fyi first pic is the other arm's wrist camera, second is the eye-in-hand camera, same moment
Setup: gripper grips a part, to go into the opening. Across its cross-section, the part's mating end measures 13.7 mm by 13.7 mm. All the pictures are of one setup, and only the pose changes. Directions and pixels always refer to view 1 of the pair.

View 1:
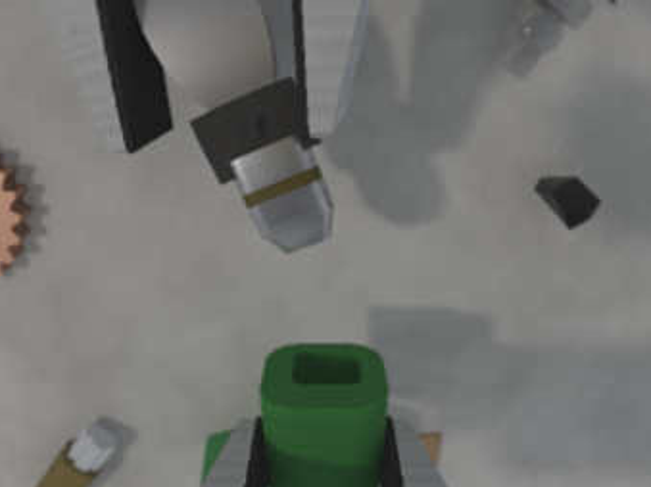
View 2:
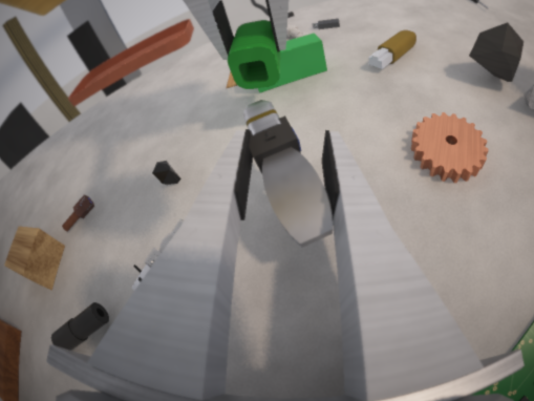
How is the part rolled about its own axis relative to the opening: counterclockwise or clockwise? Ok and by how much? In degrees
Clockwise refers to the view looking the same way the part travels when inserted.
0°
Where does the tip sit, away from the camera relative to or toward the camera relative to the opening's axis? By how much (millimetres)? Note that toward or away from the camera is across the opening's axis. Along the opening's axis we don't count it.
away, 2 mm
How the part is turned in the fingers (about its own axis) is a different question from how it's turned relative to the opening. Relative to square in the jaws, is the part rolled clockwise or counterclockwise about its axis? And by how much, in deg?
counterclockwise, 10°
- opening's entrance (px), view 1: (327, 366)

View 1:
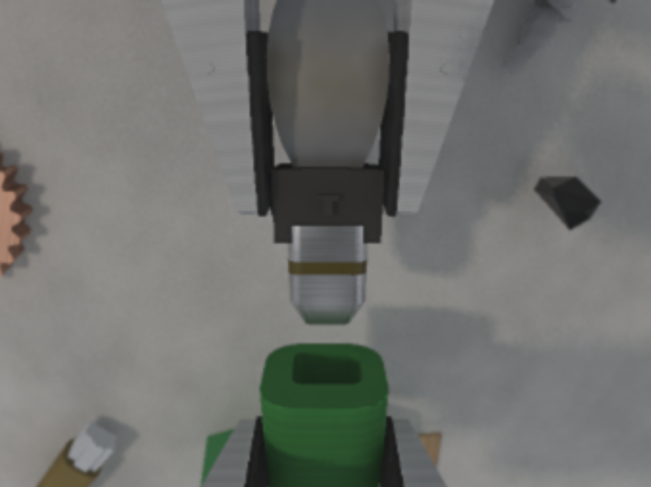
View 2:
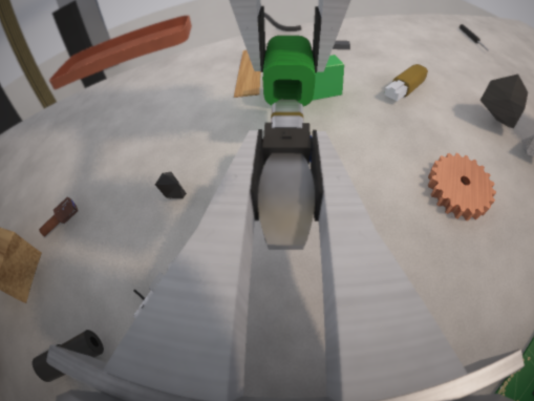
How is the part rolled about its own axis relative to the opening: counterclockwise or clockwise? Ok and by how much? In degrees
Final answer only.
0°
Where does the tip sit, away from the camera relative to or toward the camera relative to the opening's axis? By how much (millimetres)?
0 mm
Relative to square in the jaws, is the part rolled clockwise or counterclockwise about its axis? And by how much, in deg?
0°
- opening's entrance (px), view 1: (327, 366)

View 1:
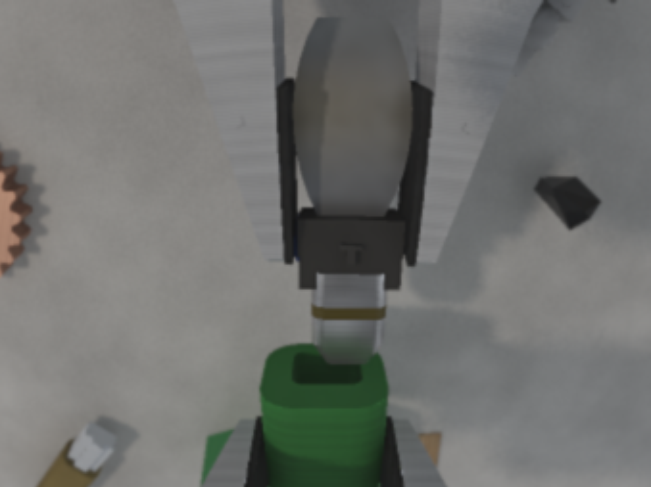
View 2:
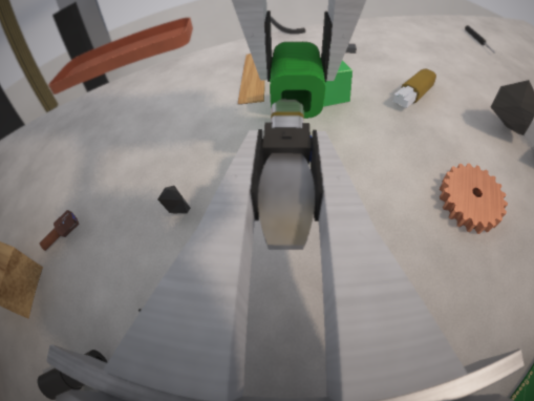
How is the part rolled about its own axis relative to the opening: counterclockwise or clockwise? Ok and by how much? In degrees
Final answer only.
clockwise, 1°
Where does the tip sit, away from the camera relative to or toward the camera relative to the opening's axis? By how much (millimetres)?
away, 1 mm
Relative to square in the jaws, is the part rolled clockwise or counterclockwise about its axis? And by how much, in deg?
0°
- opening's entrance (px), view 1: (327, 366)

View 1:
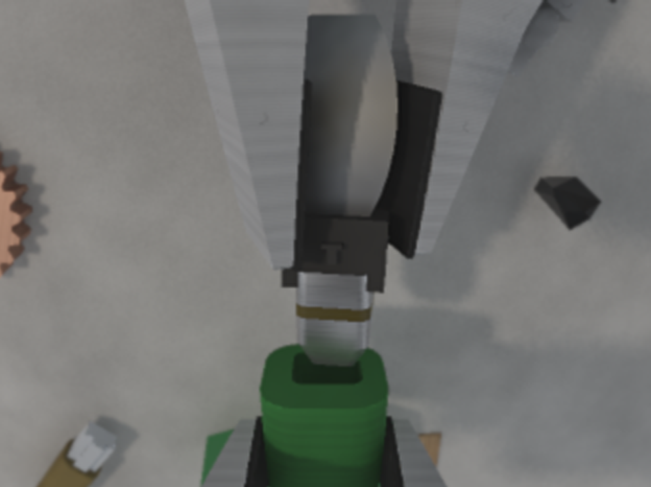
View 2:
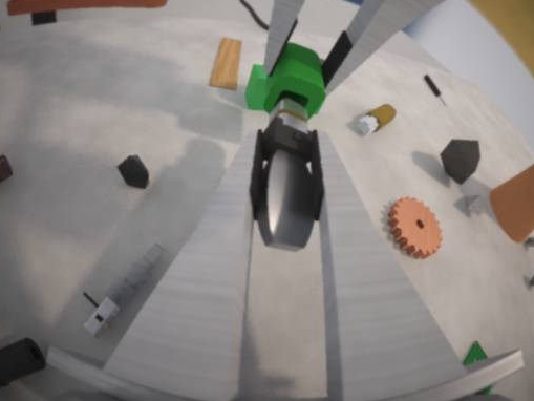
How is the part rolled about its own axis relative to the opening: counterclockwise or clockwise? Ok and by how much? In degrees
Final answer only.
clockwise, 8°
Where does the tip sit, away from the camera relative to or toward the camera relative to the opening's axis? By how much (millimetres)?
0 mm
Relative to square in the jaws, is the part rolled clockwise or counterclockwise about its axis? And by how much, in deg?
clockwise, 31°
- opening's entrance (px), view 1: (327, 366)

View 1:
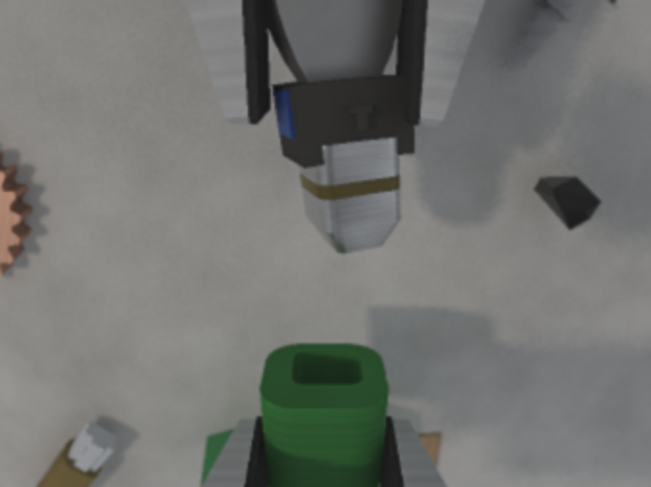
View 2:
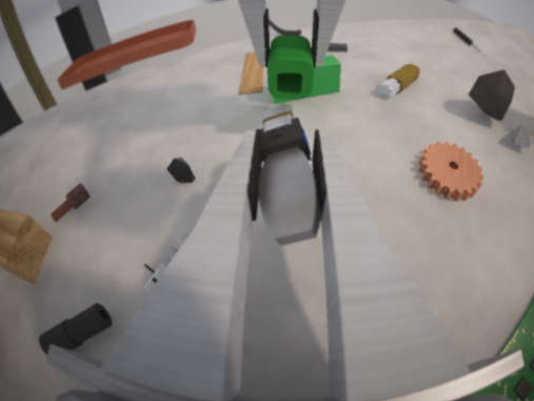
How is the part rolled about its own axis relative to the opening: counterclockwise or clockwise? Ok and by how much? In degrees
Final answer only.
counterclockwise, 18°
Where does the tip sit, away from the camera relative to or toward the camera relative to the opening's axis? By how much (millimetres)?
toward, 2 mm
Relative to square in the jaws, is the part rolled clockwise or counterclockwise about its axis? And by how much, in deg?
counterclockwise, 19°
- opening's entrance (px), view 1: (327, 366)
